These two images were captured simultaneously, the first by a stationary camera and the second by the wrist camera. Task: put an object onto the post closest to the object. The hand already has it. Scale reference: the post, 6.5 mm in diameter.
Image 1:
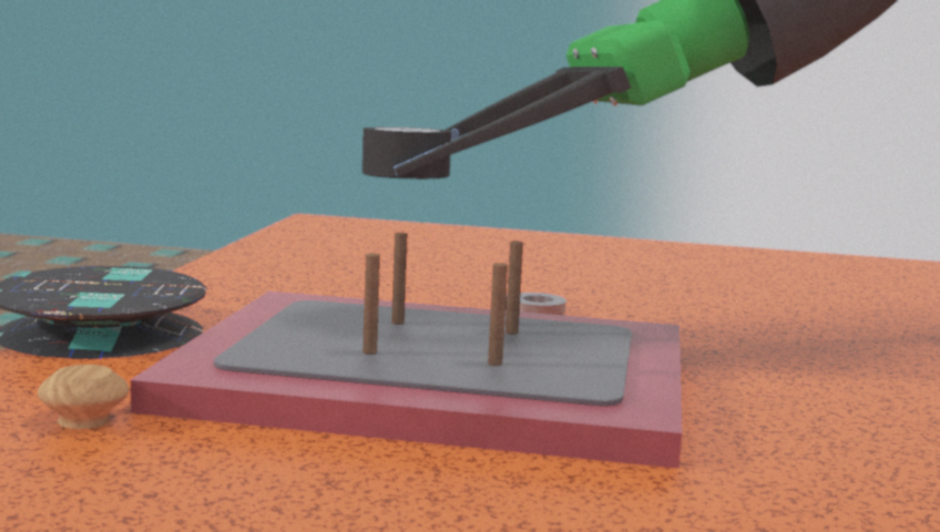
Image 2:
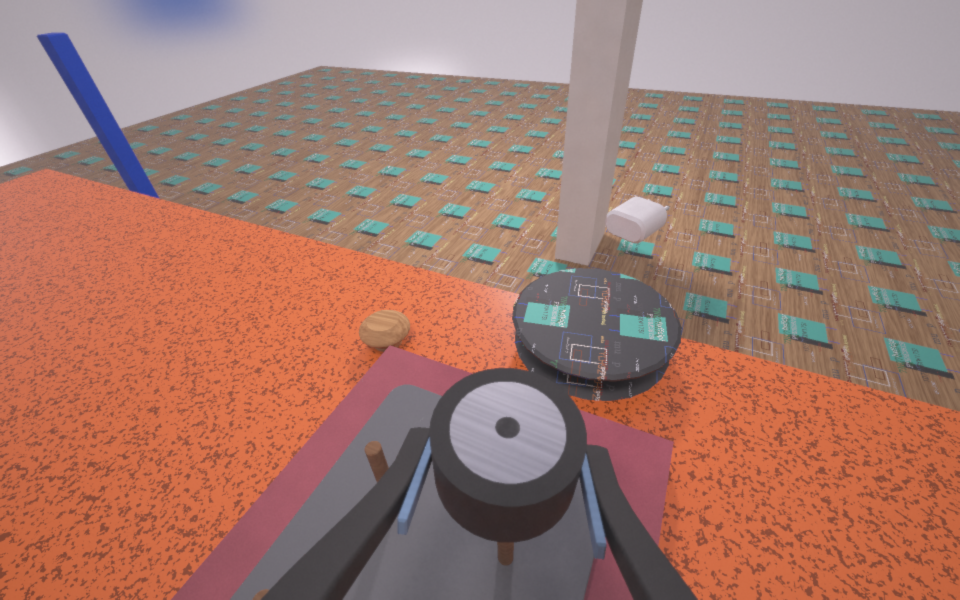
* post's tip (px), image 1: [401, 233]
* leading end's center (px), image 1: [405, 175]
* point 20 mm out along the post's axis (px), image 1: [402, 191]
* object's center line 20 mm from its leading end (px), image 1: [407, 133]
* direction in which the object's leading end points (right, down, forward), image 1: [-0.04, 0.99, 0.15]
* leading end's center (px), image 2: [504, 468]
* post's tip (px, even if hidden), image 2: [505, 507]
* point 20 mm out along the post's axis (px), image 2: [505, 477]
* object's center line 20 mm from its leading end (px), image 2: [507, 430]
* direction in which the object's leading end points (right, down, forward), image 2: [0.00, 0.77, 0.64]
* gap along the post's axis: 28 mm
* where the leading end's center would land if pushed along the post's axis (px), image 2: [504, 511]
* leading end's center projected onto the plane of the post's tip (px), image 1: [403, 233]
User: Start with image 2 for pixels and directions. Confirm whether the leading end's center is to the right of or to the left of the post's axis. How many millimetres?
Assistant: 0 mm
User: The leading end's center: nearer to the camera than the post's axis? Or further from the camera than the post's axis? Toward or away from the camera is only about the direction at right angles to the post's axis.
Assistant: nearer
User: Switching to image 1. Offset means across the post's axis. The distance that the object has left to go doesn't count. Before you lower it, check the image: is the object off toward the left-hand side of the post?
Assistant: No
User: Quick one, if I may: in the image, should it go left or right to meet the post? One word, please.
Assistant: left
